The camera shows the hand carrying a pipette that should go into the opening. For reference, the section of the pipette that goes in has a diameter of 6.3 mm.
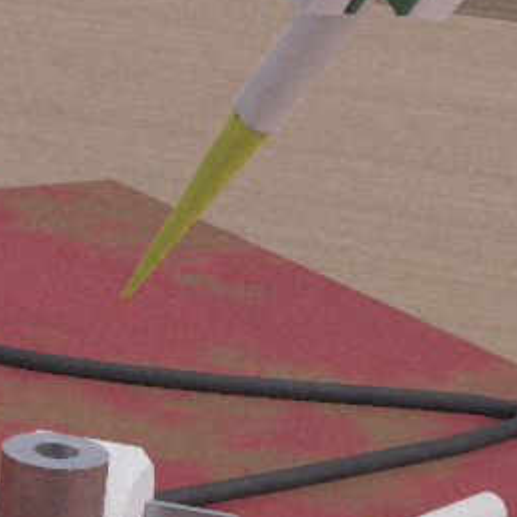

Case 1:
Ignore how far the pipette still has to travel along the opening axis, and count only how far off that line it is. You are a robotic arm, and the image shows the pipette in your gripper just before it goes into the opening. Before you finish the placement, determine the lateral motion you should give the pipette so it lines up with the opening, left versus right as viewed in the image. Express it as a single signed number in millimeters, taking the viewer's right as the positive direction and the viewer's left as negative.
-7.8 mm
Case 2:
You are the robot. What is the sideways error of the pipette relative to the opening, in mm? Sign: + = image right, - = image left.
+7.8 mm
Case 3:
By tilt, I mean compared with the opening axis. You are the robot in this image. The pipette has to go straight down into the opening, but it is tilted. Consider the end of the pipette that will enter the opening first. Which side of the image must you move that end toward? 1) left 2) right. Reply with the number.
2
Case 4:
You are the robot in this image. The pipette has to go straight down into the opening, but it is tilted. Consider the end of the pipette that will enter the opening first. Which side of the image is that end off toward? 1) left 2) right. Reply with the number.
1
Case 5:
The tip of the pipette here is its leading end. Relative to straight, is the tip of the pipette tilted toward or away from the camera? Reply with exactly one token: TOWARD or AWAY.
AWAY
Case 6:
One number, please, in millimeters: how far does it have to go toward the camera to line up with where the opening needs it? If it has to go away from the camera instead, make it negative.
+5.9 mm
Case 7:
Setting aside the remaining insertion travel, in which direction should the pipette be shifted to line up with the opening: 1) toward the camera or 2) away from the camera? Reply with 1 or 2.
1
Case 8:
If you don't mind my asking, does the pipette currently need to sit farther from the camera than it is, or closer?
closer
